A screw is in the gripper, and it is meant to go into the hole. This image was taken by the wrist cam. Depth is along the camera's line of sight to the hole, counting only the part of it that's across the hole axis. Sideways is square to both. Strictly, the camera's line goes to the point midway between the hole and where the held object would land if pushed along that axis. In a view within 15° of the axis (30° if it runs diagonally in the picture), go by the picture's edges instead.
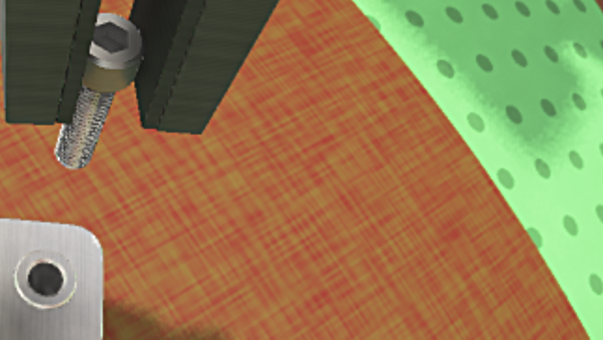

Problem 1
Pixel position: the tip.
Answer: [73, 154]
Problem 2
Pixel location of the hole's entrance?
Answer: [46, 277]
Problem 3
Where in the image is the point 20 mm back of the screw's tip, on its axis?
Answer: [96, 81]
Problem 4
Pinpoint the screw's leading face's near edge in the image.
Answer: [68, 168]
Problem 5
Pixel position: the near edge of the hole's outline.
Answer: [40, 293]
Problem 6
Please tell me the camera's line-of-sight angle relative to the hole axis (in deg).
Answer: 23°
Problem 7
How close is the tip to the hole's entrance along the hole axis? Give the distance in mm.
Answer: 27 mm
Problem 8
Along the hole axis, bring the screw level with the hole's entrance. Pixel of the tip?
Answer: [49, 226]
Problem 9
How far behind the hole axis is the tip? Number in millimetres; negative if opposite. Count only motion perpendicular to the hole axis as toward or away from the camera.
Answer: +10
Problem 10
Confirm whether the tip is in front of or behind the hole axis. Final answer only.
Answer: Behind
